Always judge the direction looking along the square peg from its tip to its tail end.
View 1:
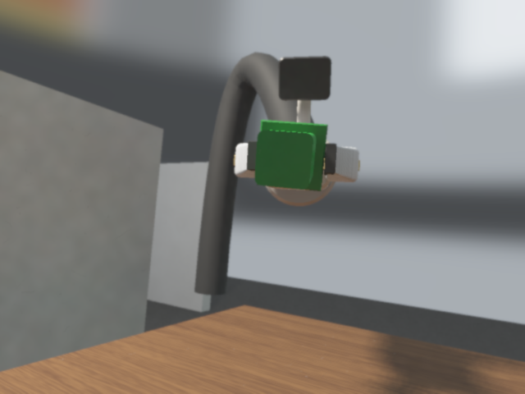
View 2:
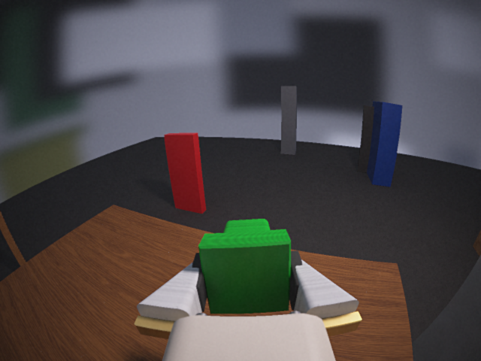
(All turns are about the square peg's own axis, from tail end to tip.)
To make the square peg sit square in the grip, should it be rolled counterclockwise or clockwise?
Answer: counterclockwise
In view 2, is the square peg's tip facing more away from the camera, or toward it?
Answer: away
